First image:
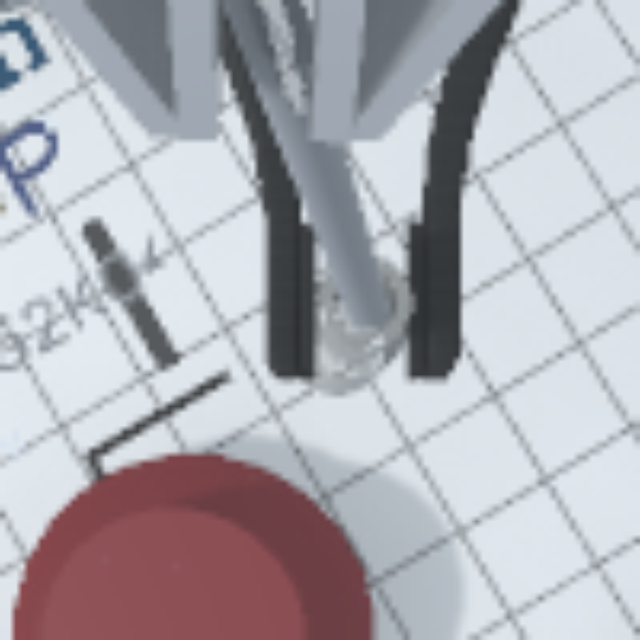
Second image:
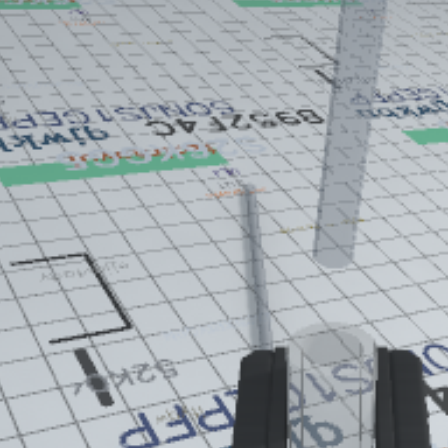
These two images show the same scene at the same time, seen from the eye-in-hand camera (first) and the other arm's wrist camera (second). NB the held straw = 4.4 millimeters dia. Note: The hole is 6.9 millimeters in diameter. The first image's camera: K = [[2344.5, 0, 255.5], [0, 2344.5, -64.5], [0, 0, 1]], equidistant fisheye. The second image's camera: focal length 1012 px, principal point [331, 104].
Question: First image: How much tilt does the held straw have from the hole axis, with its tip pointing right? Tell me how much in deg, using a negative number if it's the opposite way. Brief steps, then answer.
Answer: Tip at [368, 310]
50 mm back along its center line: [336, 214]
If it were straight, that would be at [397, 264]
The difference has a component of 60.7 px left
At about 12.38 px/mm, that's 60.7 / 12.38 = 4.9 mm
Its rear end leans asin(4.9 / 50) = 6° that way, so its tip points right
So: +6
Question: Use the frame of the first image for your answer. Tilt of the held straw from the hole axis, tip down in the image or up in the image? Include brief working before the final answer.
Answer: Tip at [368, 310]
50 mm back along its center line: [336, 214]
If it were straight, that would be at [397, 264]
The difference has a component of 51.5 px up in the image
At about 12.3 px/mm, that's 51.5 / 12.3 = 4.2 mm
Its rear end leans asin(4.2 / 50) = 5° that way, so its tip points down in the image
So: Down
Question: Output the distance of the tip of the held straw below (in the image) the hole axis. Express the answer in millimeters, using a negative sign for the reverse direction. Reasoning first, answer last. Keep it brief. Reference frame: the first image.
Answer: Tip at [368, 310], hole at [365, 301]
Gap along the axis ≈ 10.6 mm
Pushed straight in, it lands at [364, 317]
Its miss has a component of 15.9 px down in the image
Scale that way ≈ 9.36 px/mm
Offset = 15.9 / 9.36 = 1.7 mm
So: +1.7
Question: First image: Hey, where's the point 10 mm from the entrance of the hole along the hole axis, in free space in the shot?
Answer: [369, 293]
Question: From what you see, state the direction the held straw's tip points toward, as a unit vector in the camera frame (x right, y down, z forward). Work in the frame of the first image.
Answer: [0.10, 0.31, 0.95]
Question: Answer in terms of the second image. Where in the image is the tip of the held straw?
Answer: [332, 256]
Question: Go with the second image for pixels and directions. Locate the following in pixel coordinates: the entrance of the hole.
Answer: [331, 347]
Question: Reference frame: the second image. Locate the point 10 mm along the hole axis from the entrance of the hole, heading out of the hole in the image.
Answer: [331, 269]
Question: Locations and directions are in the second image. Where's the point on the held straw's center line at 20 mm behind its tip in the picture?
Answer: [353, 91]
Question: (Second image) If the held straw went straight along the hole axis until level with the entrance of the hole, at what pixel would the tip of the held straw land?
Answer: [332, 338]
